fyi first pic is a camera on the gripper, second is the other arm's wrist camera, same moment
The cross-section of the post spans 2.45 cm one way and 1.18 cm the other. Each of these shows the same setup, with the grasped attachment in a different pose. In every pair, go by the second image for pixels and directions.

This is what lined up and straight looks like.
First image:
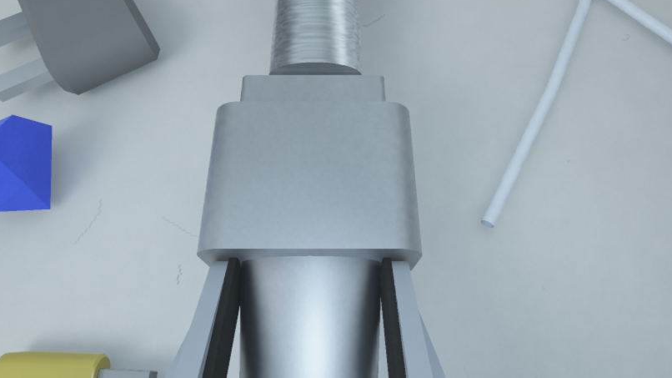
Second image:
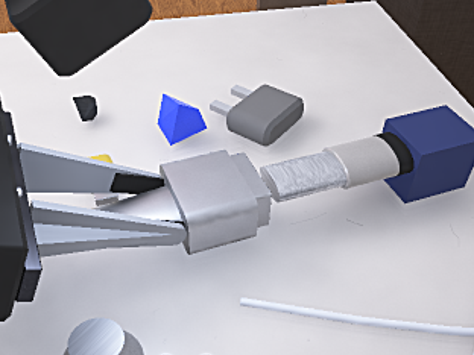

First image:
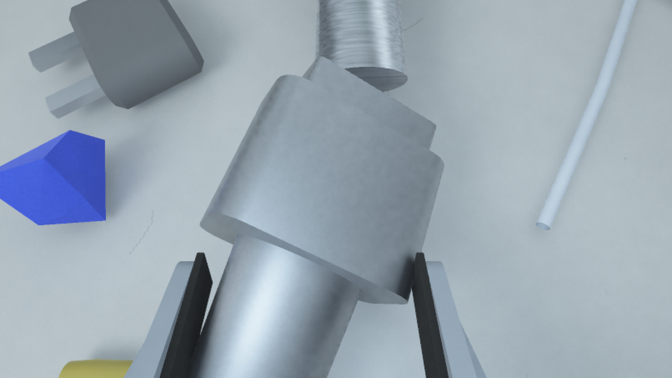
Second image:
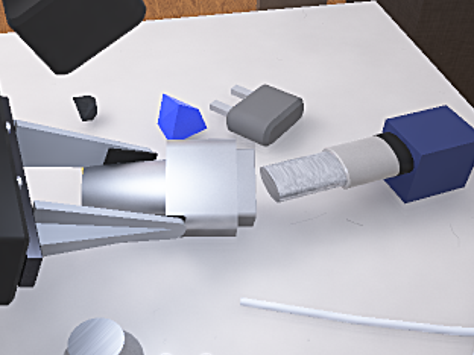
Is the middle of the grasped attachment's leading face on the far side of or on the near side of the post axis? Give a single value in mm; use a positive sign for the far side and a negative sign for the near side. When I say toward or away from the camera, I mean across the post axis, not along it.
0.0

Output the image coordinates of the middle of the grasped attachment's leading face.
(254, 188)

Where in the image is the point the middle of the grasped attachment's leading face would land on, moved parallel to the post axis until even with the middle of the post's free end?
(269, 184)
